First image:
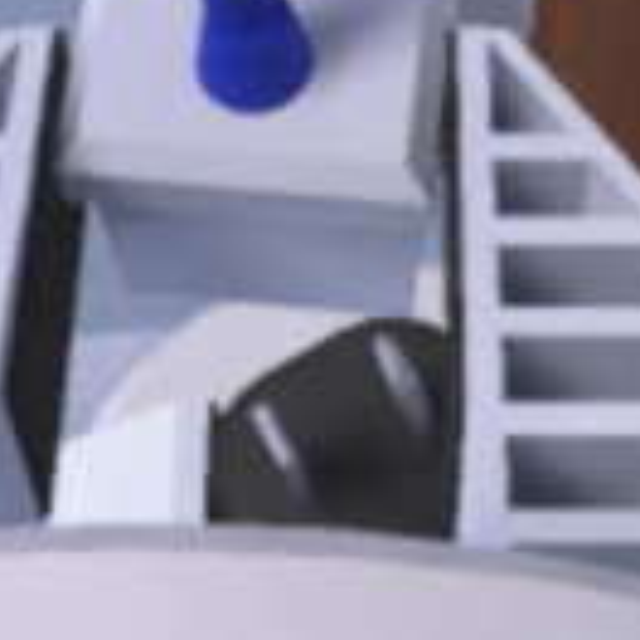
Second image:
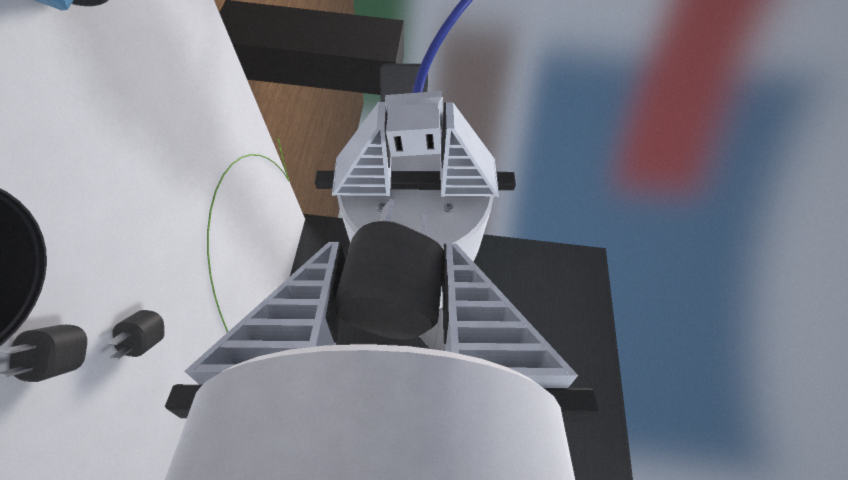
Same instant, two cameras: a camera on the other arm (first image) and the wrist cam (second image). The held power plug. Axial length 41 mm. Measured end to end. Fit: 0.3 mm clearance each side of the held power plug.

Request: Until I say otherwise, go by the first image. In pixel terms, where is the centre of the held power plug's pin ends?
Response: (335, 397)
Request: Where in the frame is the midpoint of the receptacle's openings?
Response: (281, 224)
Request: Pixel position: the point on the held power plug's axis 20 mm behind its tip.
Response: (365, 467)
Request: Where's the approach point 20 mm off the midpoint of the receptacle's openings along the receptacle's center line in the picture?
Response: (298, 326)
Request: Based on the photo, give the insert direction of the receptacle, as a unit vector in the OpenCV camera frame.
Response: [-0.02, -0.48, -0.88]
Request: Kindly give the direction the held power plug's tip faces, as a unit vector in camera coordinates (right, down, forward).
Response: [-0.12, -0.48, -0.87]
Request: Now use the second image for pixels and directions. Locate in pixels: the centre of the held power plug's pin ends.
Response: (404, 211)
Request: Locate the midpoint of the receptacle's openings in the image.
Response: (414, 142)
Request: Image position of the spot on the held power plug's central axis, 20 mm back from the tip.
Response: (396, 258)
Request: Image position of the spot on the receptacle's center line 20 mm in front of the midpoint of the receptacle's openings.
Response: (412, 178)
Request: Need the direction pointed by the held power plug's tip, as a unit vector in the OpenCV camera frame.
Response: [0.11, -0.80, 0.59]
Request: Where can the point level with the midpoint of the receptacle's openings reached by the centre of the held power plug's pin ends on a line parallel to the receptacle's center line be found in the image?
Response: (408, 143)
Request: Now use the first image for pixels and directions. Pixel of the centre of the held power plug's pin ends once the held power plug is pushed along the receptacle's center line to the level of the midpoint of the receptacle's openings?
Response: (313, 227)
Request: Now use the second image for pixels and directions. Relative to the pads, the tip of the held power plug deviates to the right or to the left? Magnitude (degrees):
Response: Right, 6°
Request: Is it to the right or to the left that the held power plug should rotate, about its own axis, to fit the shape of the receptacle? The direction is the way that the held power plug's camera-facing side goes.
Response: Left
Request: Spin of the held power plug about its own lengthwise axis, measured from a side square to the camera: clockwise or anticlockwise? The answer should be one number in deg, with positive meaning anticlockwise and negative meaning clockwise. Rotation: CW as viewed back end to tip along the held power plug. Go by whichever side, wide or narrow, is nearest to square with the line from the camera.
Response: -21
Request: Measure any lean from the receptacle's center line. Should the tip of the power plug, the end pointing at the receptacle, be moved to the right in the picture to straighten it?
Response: No
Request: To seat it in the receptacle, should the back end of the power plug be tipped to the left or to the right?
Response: right
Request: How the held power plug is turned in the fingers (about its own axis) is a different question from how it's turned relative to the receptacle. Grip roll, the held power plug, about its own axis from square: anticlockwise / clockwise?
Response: Clockwise
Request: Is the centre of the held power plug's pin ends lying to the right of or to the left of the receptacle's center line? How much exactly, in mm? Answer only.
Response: Left, 2.3 mm
